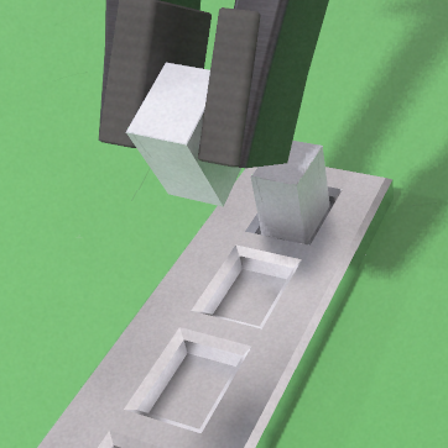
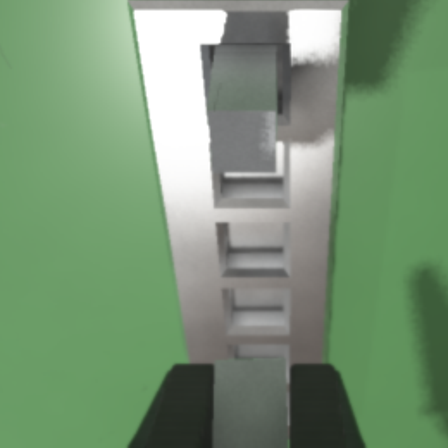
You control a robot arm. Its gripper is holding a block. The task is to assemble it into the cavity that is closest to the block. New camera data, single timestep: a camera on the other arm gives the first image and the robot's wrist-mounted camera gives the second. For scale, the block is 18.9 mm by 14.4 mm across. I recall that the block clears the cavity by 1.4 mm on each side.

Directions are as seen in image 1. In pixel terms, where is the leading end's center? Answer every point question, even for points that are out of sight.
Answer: (212, 166)
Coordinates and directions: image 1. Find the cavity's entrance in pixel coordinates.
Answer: (248, 284)
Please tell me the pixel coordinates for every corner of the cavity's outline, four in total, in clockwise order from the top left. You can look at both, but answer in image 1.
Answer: (238, 250), (292, 263), (258, 321), (200, 306)
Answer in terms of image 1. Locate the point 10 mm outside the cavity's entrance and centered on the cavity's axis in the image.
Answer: (242, 258)
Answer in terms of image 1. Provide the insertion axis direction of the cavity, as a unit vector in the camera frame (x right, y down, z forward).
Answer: [0.07, 0.84, 0.54]
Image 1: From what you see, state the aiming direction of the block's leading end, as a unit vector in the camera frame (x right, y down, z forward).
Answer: [0.15, 0.60, 0.78]
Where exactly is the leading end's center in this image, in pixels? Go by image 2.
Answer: (251, 366)
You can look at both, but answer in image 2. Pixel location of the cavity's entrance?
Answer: (250, 176)
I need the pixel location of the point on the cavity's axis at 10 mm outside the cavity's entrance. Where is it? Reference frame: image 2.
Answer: (249, 206)
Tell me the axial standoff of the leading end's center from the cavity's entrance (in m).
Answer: 0.0475 m
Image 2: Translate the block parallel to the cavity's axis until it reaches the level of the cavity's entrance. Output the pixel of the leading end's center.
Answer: (258, 194)
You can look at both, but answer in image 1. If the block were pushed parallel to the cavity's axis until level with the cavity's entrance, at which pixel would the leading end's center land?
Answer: (242, 304)
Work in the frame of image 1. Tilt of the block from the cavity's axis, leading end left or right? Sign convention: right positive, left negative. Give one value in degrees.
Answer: 10
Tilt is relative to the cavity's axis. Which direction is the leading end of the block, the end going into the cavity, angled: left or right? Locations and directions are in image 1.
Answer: right
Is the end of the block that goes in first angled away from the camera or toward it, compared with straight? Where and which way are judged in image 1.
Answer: away
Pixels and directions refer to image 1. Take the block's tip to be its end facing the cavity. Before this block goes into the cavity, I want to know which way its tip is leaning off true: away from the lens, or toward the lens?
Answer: Away from the lens
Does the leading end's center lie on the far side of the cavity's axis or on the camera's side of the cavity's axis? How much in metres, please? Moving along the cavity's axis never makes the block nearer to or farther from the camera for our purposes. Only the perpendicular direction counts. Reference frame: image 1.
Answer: Camera's side, 0.0067 m
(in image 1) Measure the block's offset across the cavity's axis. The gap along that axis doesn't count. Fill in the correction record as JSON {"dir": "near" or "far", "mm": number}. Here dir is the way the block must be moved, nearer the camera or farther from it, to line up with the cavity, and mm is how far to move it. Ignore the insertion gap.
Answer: {"dir": "far", "mm": 6.7}
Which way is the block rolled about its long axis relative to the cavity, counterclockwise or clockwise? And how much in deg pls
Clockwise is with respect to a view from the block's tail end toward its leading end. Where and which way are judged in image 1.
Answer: 0°
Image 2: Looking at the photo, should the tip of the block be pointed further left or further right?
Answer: It should be pointed further right.
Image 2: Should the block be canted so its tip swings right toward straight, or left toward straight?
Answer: Right
